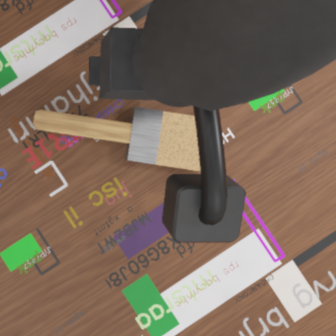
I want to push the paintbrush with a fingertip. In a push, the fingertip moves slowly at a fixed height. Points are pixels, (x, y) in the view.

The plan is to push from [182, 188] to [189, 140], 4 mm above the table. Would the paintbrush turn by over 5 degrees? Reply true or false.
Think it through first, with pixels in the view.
In the view, it goes mostly up.
The center of mass is at [136, 134].
The push's line passes right of the center of mass.
Pushing up, right of the center of mass, turns it counterclockwise.
Answer: true
